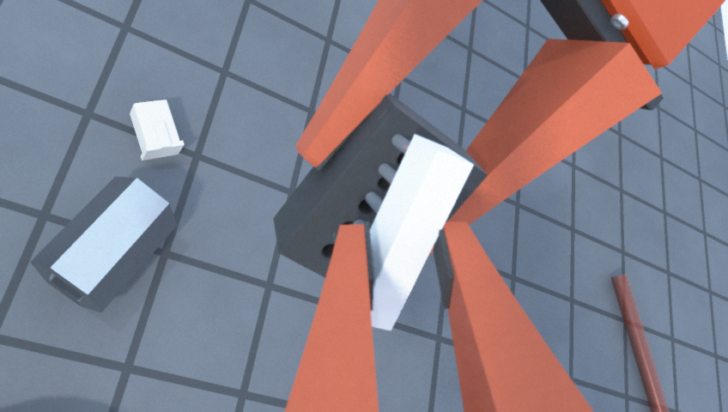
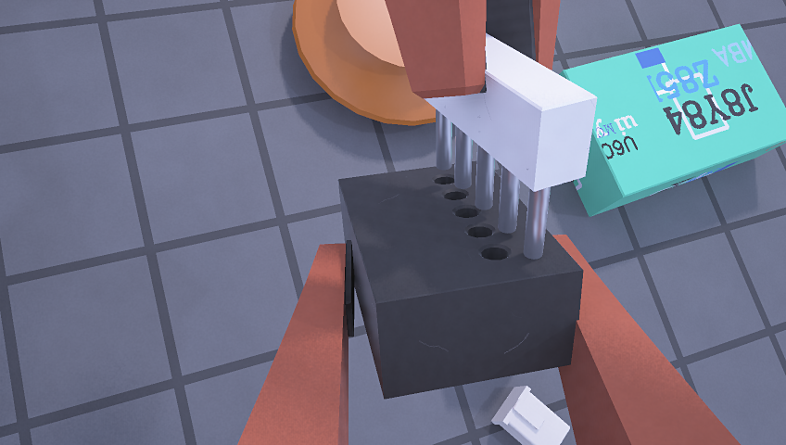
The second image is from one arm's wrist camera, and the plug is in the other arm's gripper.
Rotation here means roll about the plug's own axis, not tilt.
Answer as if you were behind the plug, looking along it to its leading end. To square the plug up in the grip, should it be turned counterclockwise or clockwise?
counterclockwise
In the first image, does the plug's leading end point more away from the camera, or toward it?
away
